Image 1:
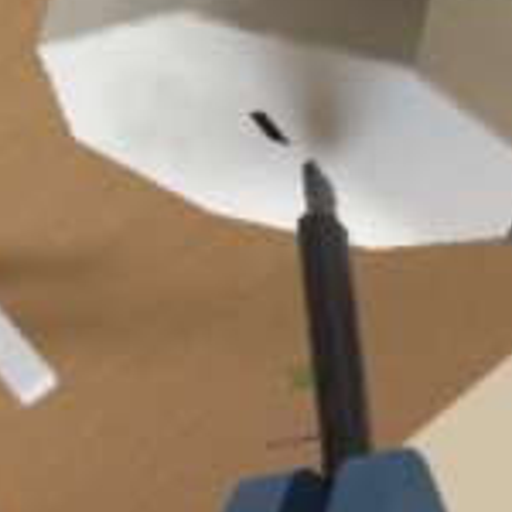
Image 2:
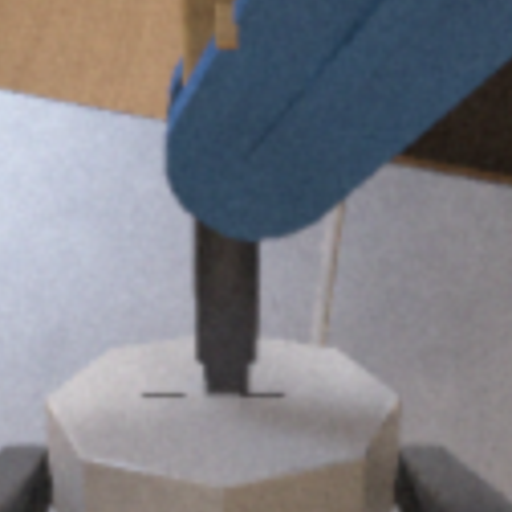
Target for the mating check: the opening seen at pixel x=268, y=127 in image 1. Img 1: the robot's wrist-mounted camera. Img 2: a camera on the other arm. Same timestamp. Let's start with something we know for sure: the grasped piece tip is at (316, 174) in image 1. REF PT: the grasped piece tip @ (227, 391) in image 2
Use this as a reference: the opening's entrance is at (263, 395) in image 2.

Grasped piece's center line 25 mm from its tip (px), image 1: (346, 434)
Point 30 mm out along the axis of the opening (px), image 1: (191, 454)
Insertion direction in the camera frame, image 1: [0.17, -0.96, 0.22]
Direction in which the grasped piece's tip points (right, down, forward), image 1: [-0.15, -0.95, 0.28]
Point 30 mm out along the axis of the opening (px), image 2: (265, 171)
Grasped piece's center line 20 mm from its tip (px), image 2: (226, 266)
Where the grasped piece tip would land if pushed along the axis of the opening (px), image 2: (227, 405)
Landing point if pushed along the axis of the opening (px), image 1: (321, 154)
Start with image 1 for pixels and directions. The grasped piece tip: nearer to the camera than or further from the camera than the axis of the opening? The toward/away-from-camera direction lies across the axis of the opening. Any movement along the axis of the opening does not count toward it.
Further
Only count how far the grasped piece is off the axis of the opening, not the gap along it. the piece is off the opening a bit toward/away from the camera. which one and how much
away, 2.7 mm
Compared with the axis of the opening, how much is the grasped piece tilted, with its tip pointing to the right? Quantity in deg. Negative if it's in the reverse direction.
-17
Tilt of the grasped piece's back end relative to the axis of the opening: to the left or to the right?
Right
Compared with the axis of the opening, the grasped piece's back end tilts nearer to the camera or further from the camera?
Nearer
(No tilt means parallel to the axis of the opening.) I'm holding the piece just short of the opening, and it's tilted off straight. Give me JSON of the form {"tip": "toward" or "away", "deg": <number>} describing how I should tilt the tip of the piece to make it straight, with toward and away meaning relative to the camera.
{"tip": "toward", "deg": 9}
